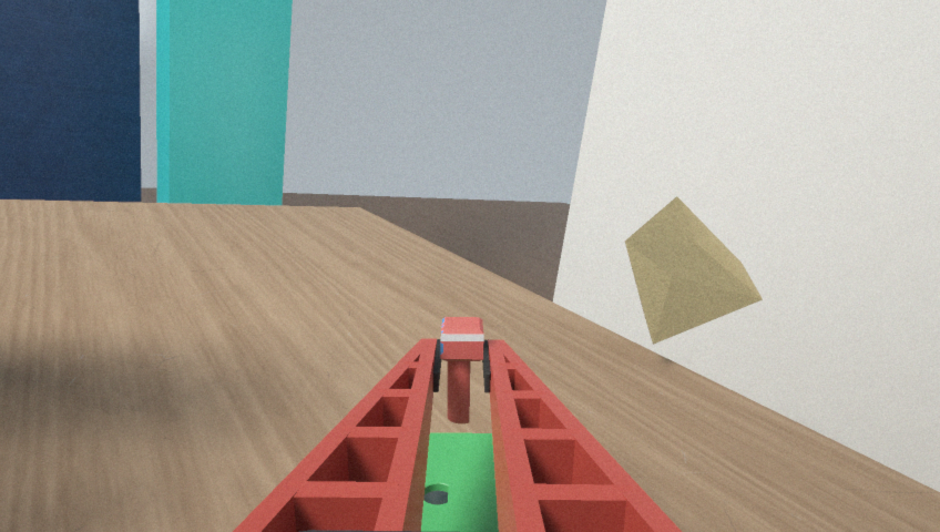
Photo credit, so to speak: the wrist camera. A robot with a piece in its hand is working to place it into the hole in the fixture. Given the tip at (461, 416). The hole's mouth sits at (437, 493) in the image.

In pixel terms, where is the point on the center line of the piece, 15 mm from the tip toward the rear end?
(461, 366)

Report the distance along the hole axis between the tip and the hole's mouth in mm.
19 mm

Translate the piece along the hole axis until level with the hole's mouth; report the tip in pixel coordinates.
(460, 476)

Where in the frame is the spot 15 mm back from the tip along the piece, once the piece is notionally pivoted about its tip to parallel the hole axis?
(461, 366)

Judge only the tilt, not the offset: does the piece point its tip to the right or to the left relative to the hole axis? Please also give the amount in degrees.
0.0 degrees

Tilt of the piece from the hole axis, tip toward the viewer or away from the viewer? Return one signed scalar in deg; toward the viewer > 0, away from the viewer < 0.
0.0

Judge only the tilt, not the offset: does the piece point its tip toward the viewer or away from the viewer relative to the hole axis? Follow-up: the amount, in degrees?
0.0 degrees

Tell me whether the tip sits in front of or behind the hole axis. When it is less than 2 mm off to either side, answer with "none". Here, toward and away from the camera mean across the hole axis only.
behind

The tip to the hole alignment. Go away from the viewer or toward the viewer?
toward

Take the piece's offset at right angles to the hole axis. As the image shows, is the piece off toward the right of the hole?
Yes

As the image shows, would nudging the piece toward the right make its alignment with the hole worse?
Yes

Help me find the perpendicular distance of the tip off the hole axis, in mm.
10
